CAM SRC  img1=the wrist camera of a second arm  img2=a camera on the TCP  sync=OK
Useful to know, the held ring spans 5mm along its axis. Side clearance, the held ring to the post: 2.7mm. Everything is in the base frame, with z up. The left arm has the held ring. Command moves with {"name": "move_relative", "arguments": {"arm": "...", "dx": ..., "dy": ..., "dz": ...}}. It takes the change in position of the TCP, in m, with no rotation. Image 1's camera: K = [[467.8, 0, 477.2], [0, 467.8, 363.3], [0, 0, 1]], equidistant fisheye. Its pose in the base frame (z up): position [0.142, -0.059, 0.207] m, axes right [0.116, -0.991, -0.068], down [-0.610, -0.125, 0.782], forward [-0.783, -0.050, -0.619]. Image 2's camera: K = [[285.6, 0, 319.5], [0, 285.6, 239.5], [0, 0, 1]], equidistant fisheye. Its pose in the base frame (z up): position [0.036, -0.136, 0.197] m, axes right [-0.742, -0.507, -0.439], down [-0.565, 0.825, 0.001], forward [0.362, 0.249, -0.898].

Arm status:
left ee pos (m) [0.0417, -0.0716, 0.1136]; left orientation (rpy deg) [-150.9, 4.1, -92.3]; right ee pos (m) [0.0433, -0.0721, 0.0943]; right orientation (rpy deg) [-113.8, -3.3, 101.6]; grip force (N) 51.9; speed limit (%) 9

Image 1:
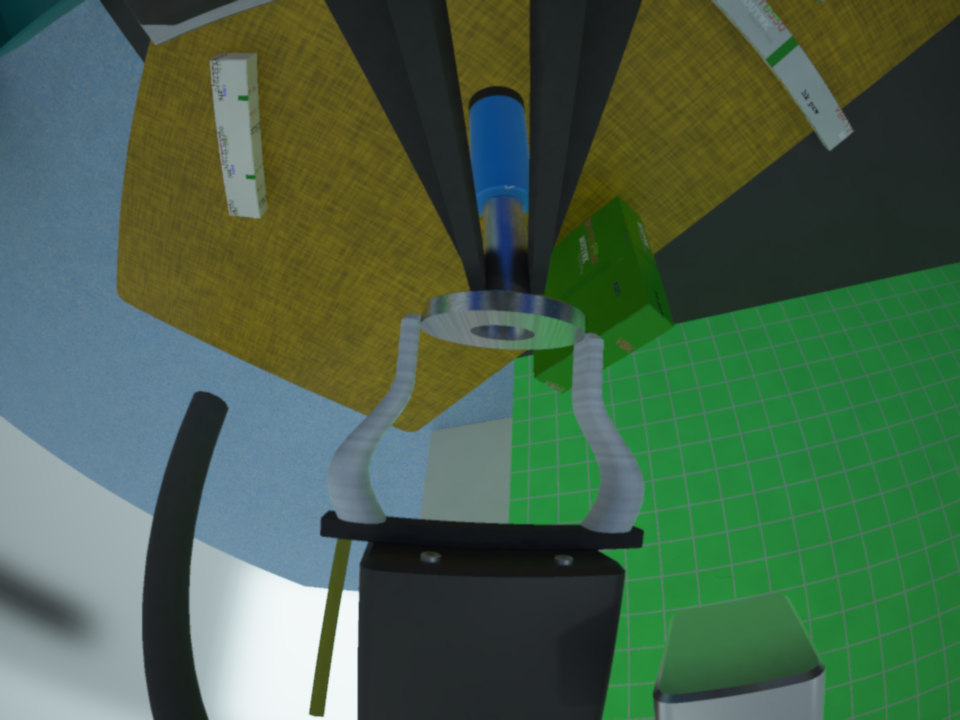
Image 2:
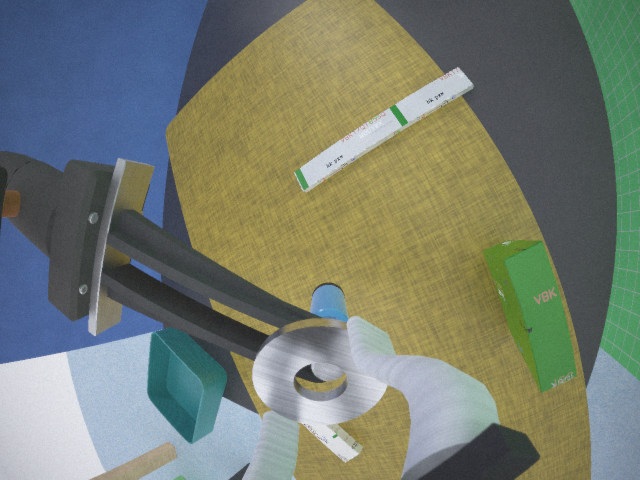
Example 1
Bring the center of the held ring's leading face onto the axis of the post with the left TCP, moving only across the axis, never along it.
{"name": "move_relative", "arguments": {"arm": "left", "dx": -0.0023, "dy": -0.0021, "dz": -0.0014}}
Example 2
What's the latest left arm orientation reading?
[-150.9, 4.1, -92.3]
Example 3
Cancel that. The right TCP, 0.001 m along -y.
{"name": "move_relative", "arguments": {"arm": "right", "dx": 0.0000, "dy": -0.0010, "dz": 0.0000}}
